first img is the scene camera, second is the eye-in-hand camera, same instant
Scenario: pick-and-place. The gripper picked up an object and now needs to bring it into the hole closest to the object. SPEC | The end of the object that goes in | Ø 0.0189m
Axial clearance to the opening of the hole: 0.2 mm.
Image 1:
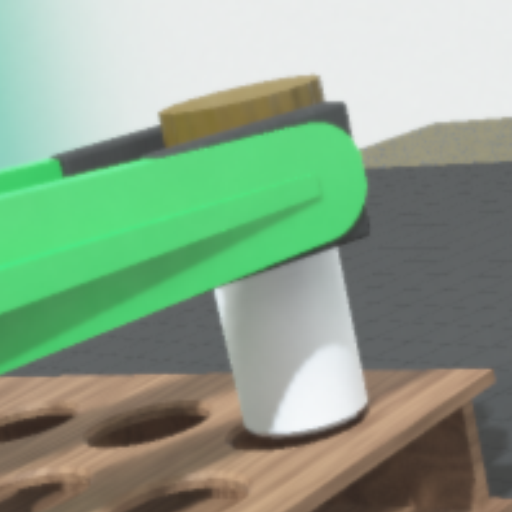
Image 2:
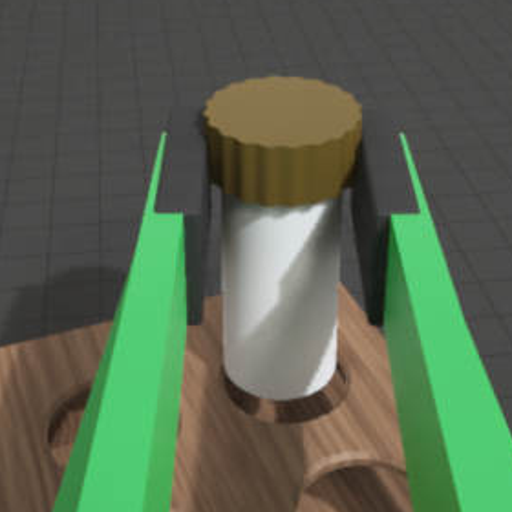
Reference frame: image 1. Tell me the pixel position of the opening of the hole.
(296, 424)
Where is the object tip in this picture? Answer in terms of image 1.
(306, 417)
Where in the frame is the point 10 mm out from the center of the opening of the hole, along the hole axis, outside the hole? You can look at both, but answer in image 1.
(283, 361)
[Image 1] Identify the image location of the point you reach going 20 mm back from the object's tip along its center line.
(279, 289)
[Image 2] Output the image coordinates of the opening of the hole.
(285, 375)
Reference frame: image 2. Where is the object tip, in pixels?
(279, 364)
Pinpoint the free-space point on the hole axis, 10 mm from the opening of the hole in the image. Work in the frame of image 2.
(285, 328)
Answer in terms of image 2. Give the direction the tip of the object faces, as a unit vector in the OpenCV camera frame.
[0.00, 0.90, 0.44]
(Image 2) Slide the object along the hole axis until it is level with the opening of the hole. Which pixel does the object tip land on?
(279, 365)
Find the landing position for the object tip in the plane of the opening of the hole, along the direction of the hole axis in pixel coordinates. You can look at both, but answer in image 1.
(307, 418)
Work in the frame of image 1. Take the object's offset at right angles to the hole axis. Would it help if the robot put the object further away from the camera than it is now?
No
